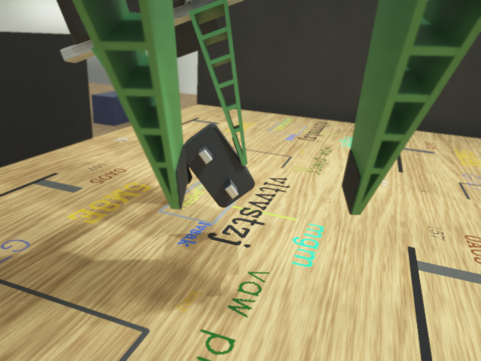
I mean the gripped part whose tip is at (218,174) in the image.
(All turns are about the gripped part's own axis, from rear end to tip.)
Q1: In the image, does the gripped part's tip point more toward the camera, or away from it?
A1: Toward
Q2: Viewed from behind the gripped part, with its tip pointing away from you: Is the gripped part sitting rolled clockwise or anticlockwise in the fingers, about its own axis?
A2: Clockwise
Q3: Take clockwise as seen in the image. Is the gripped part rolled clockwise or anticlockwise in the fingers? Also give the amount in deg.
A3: Anticlockwise, 17°
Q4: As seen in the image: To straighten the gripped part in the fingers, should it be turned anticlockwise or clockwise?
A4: Clockwise
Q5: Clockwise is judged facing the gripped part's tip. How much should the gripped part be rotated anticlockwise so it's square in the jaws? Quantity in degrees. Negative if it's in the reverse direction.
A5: -17
